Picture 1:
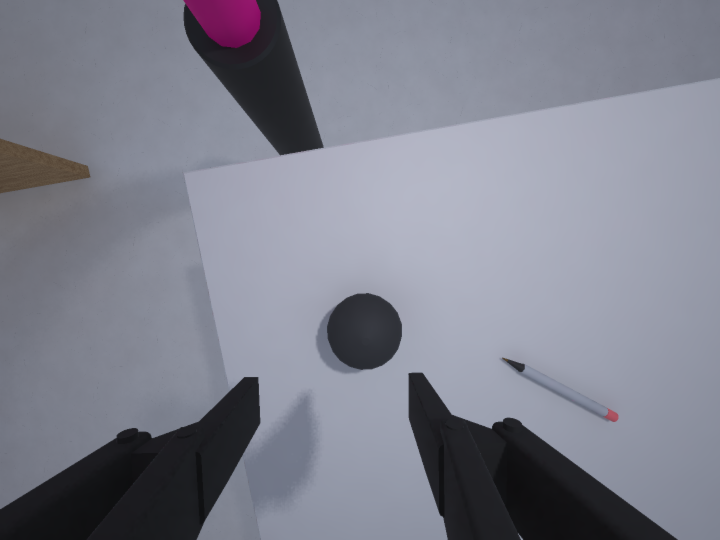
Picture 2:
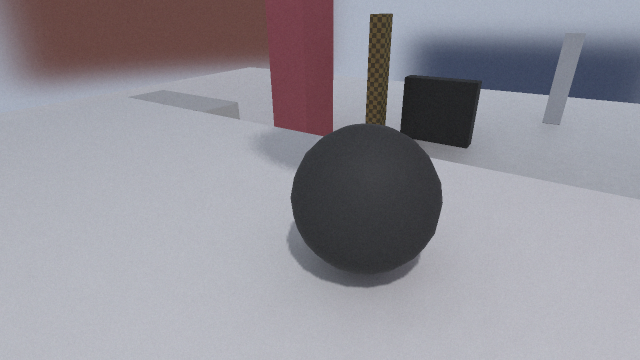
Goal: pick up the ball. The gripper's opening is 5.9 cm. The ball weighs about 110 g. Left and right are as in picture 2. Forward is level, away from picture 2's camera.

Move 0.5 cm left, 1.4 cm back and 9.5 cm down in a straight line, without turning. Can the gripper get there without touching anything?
Yes
